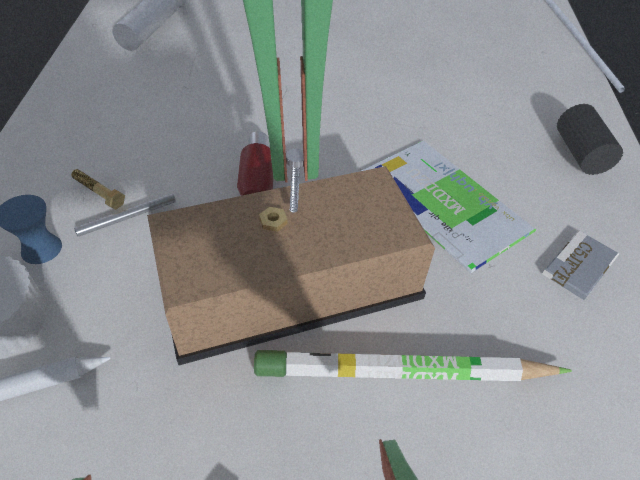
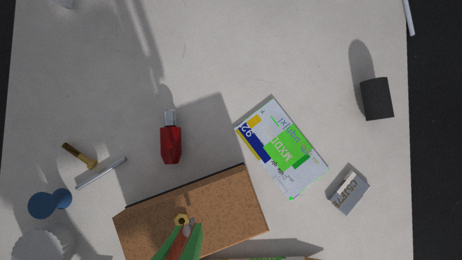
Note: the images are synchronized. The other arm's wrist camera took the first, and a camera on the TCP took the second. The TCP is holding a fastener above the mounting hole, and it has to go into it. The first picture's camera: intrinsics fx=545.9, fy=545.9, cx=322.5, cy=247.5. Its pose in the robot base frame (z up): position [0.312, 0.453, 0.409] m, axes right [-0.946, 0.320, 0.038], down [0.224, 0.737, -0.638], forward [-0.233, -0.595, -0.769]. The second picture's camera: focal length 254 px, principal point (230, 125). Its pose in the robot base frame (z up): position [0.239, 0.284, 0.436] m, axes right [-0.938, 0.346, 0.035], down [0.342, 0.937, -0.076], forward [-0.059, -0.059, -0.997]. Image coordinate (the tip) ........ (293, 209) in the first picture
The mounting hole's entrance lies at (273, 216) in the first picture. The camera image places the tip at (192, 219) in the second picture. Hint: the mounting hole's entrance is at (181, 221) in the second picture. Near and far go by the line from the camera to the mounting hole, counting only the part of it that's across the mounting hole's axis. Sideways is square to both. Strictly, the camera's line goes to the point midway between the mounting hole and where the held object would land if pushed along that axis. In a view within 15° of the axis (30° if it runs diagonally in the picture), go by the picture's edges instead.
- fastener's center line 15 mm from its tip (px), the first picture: (295, 178)
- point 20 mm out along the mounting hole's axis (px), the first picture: (271, 176)
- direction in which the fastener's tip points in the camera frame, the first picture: [-0.08, 0.67, 0.74]
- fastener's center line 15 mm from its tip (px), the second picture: (190, 225)
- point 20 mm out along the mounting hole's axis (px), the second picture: (176, 231)
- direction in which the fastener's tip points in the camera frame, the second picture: [-0.07, 0.12, 0.99]
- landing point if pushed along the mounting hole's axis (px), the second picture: (192, 218)
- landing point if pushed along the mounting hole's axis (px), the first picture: (293, 214)
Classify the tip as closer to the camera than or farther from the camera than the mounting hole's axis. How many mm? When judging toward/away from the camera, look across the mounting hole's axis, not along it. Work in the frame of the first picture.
1 mm farther
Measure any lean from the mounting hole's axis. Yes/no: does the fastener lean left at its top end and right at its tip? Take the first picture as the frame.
no
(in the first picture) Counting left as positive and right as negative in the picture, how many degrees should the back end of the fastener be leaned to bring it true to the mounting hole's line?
2.3°
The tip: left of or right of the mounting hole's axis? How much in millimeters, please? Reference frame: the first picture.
7 mm right
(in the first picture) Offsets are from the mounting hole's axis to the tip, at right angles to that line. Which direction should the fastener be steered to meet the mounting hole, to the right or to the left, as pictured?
It should be steered to the left.
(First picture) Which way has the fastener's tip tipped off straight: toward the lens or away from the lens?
Toward the lens, by 2.6°.
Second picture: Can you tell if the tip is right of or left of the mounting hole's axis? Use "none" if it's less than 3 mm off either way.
right
